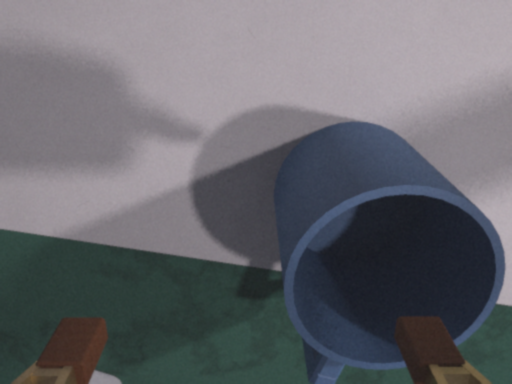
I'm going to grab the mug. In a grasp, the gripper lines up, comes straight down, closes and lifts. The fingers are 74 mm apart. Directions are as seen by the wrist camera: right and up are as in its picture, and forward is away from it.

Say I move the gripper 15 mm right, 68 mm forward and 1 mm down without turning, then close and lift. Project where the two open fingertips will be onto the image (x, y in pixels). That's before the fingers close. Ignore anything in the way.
(198, 280) and (379, 280)

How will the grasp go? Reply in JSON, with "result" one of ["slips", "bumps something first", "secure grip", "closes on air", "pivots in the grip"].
{"result": "secure grip"}

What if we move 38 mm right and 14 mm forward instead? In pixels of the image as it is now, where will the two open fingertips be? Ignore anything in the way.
(255, 312) and (510, 312)

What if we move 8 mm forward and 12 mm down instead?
(116, 363) and (386, 362)
